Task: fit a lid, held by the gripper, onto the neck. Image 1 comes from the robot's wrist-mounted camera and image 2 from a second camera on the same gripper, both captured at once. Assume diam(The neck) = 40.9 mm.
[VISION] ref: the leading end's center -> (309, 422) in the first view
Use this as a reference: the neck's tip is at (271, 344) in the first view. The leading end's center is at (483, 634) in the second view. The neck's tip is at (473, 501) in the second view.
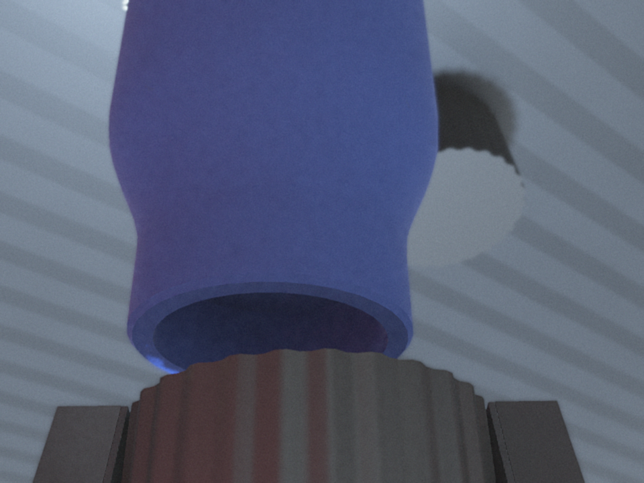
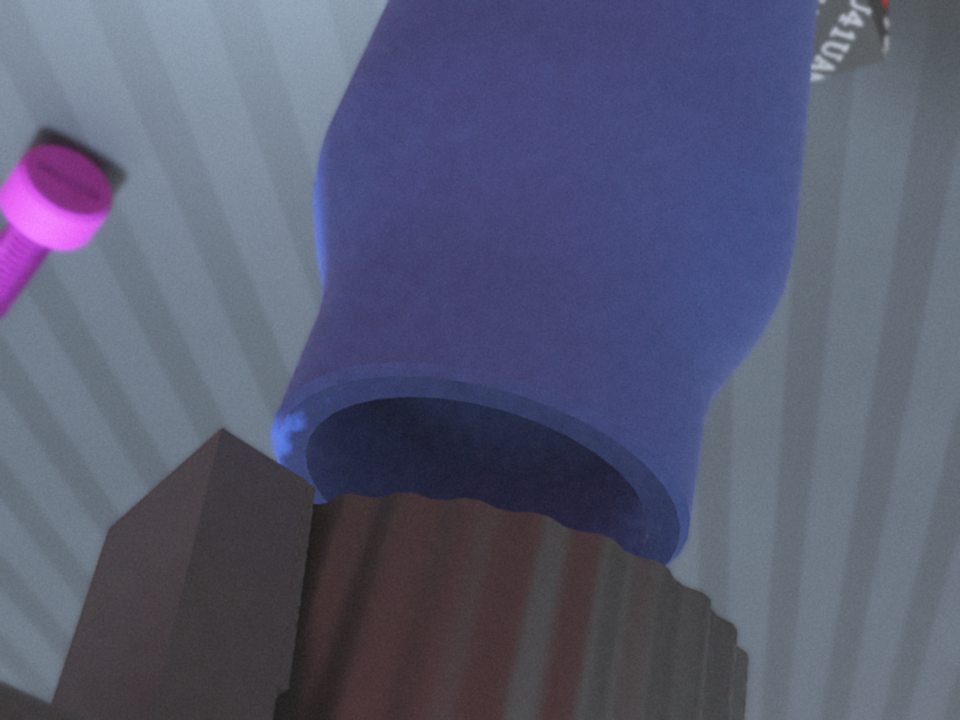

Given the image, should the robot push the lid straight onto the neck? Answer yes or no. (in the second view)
No. Move the lid 4.1 mm to the left and 3.4 mm nearer to the camera. Then guide it straight on.
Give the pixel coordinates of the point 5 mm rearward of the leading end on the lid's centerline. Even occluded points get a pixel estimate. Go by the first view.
(309, 458)
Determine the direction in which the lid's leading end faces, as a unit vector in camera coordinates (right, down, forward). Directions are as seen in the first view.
[-0.02, -0.84, 0.54]
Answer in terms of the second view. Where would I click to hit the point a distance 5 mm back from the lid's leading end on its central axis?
(472, 686)
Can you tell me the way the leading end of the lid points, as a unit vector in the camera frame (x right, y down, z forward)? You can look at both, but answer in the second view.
[0.21, -0.77, 0.60]
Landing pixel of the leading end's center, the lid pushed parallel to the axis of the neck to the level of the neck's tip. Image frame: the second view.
(510, 528)
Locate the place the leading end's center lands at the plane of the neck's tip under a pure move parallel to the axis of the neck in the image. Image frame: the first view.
(308, 345)
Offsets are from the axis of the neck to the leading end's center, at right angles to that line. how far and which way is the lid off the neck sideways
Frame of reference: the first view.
5.3 mm right
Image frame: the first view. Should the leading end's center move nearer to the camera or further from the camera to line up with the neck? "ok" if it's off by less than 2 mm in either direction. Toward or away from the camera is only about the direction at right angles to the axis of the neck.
ok
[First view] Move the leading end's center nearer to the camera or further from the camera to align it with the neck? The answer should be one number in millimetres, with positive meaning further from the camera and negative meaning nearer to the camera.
-0.2
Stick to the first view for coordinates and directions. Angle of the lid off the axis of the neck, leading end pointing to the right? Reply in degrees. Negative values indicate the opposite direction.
0
